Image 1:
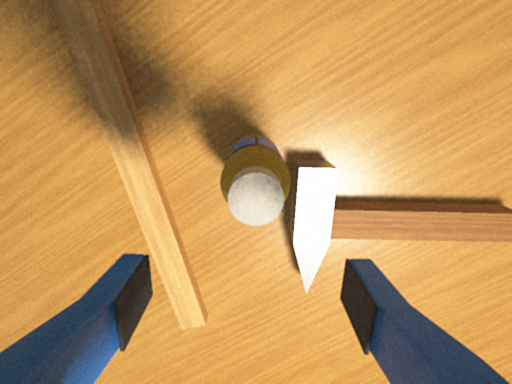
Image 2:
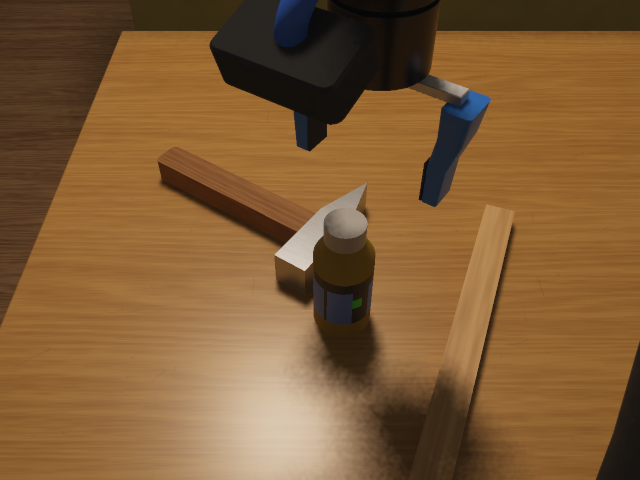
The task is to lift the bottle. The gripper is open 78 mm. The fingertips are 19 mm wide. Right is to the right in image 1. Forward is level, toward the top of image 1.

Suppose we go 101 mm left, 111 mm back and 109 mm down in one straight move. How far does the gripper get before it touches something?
All the way
